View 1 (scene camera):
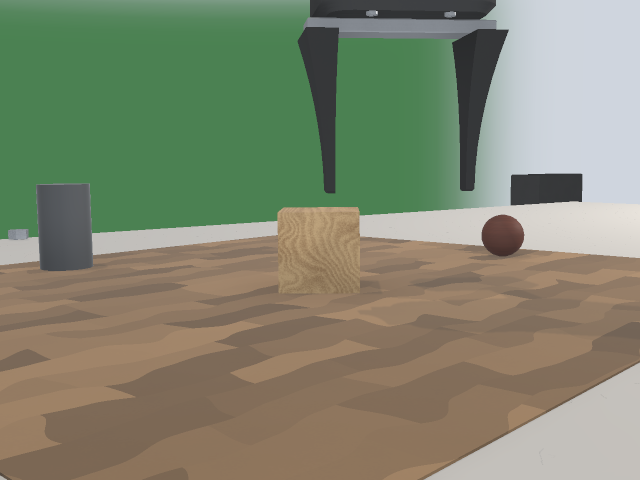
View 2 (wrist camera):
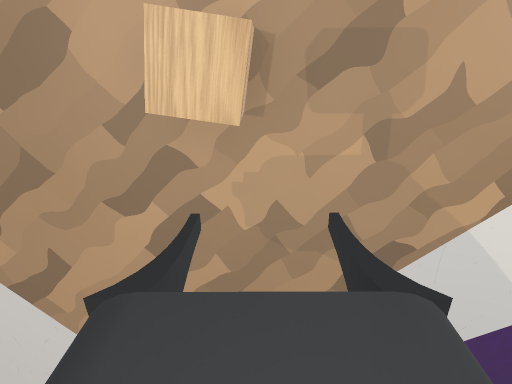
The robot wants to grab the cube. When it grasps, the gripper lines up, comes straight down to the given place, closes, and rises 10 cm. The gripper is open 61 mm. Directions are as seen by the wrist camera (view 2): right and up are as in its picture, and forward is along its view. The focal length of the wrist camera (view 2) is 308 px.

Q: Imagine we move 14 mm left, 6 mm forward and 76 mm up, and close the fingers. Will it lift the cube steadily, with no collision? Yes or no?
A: No

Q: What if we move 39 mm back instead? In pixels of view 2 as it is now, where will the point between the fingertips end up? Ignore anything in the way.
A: (267, 230)

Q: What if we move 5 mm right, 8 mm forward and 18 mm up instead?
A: (273, 183)

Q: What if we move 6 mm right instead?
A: (276, 220)

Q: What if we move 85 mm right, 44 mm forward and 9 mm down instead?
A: (399, 229)

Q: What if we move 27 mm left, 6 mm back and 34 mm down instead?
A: (204, 296)

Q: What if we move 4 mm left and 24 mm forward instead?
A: (255, 216)

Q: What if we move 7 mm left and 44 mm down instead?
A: (249, 313)
